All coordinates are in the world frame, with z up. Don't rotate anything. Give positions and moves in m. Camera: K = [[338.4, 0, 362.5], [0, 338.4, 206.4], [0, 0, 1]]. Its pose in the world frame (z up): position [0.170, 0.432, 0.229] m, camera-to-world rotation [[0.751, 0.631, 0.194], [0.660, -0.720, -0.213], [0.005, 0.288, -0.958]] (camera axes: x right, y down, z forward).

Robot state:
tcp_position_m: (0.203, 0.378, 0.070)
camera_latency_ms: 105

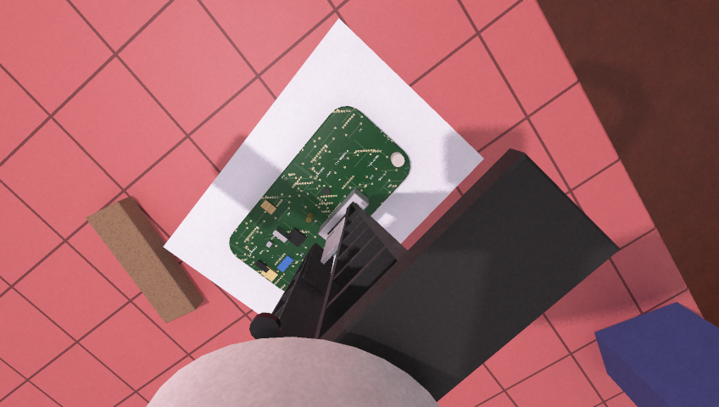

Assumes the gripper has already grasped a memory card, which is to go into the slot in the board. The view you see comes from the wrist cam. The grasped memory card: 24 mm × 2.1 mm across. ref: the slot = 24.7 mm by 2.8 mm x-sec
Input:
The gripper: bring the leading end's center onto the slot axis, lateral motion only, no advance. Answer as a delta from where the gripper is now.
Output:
(0.000, 0.000, 0.000)
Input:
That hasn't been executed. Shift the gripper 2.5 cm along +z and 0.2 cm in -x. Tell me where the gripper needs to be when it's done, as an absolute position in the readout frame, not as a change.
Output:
(0.201, 0.378, 0.095)
